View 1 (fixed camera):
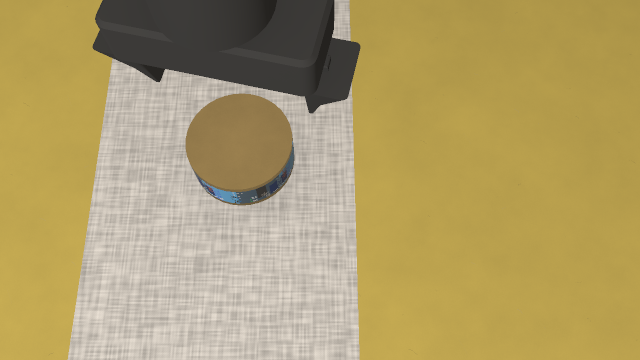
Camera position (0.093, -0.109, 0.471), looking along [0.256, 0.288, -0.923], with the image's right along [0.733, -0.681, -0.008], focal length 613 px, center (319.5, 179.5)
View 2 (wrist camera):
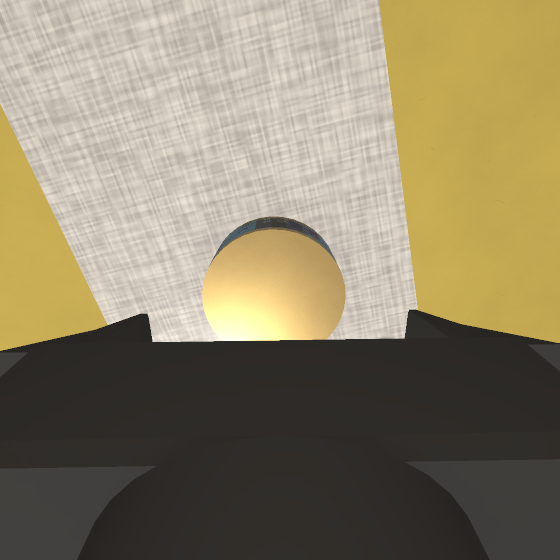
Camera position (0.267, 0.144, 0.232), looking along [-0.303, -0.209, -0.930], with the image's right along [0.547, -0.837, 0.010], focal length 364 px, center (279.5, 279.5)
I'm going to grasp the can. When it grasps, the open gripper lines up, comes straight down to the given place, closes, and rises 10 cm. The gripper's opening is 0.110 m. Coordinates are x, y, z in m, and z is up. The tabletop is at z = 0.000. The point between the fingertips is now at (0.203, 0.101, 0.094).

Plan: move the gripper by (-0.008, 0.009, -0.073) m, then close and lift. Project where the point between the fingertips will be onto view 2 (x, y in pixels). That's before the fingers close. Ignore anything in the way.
(259, 273)

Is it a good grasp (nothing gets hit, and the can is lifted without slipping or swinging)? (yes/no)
yes

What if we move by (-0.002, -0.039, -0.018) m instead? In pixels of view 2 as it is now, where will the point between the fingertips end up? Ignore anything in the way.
(340, 350)

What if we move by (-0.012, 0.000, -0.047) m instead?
(266, 302)

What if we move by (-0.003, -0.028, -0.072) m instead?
(311, 297)

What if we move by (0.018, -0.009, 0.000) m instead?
(320, 308)
